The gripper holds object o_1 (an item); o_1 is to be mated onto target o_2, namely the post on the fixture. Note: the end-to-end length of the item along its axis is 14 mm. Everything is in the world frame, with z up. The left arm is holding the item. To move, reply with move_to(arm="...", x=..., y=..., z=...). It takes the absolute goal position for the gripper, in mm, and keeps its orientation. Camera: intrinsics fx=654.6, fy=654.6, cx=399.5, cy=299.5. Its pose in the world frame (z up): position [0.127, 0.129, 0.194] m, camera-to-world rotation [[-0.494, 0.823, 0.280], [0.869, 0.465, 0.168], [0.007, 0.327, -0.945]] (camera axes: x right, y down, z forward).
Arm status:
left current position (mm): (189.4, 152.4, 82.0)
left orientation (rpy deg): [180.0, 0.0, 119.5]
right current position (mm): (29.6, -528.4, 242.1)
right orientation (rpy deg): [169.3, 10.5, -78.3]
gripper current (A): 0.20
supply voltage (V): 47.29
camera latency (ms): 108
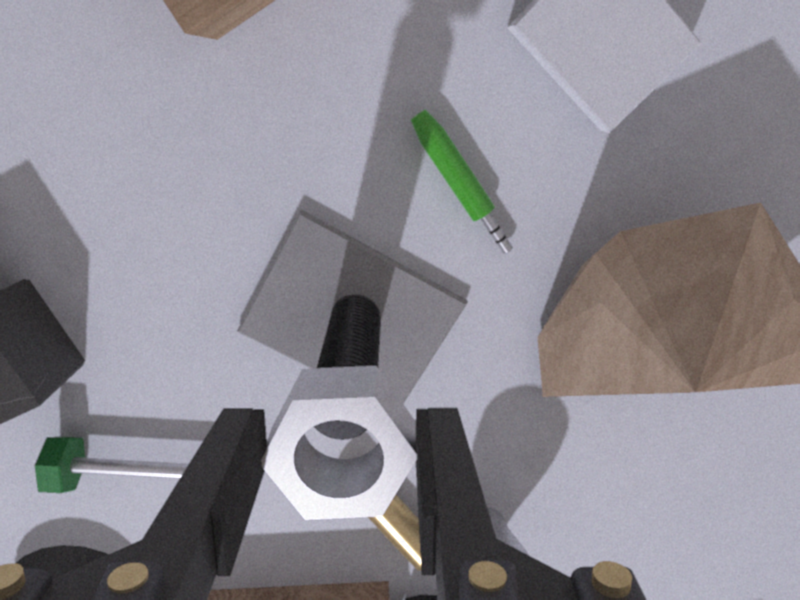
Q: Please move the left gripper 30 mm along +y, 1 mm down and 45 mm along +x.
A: move_to(arm="left", x=234.4, y=182.4, z=81.0)

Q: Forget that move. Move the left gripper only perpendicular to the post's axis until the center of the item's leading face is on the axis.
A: move_to(arm="left", x=192.8, y=152.6, z=82.0)
